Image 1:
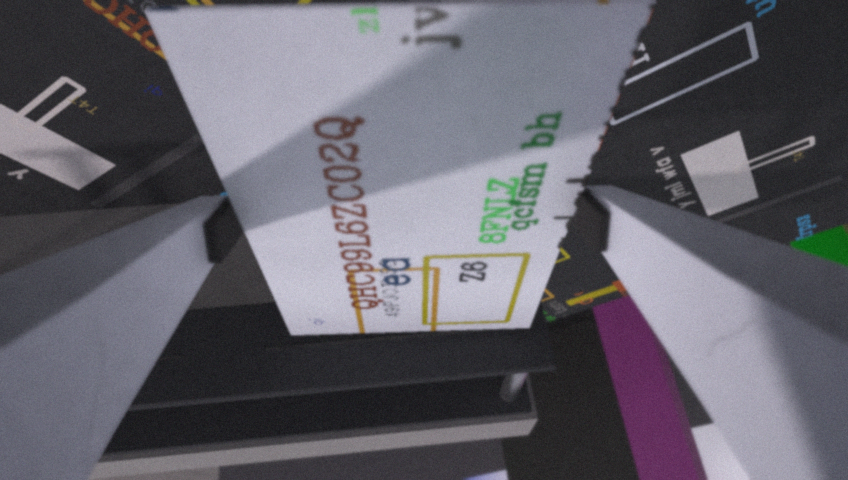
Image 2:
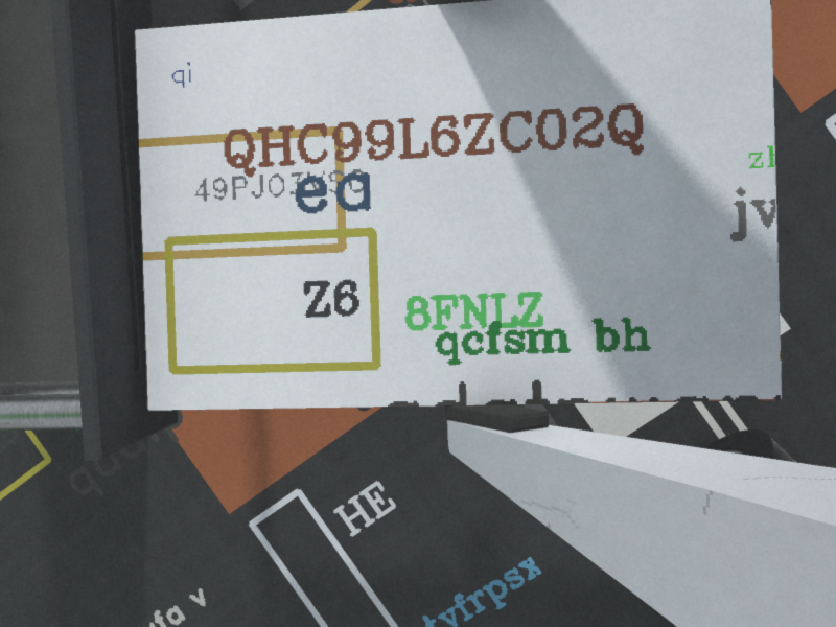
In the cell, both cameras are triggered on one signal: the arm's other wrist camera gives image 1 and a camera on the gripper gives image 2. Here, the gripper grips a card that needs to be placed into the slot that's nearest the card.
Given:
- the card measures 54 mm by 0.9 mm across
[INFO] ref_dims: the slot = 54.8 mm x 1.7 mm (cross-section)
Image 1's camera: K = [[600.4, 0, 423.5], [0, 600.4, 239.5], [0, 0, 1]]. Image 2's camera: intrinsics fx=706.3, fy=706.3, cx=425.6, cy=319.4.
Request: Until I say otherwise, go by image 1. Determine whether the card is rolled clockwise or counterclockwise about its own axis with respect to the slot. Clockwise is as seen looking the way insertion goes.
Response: Clockwise
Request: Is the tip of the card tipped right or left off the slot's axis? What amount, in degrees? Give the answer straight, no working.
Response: 0°
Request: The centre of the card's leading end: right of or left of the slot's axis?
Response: Right
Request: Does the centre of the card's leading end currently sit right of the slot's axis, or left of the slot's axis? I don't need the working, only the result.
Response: Right
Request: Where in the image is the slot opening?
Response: x=384, y=336
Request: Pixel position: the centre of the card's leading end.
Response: x=410, y=329
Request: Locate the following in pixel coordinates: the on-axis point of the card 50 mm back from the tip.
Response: x=407, y=201
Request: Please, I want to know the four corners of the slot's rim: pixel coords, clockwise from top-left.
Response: x=266, y=343, x=499, y=322, x=500, y=329, x=266, y=350
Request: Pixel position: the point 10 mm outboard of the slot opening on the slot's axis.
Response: x=382, y=318
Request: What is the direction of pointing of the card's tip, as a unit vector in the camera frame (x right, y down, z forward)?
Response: [-0.01, 0.53, 0.85]
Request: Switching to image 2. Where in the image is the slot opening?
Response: x=125, y=178
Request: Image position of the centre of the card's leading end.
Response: x=142, y=221
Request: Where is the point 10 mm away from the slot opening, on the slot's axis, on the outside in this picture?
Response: x=192, y=174
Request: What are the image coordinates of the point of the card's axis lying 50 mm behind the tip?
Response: x=493, y=203
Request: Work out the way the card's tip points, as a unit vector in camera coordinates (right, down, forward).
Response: [-0.99, 0.03, 0.12]
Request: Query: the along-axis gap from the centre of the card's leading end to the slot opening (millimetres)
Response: 2.0 mm
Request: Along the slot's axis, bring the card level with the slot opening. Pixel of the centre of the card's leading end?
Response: x=129, y=221
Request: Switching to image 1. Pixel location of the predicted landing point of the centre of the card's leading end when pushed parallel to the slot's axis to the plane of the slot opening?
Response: x=410, y=333
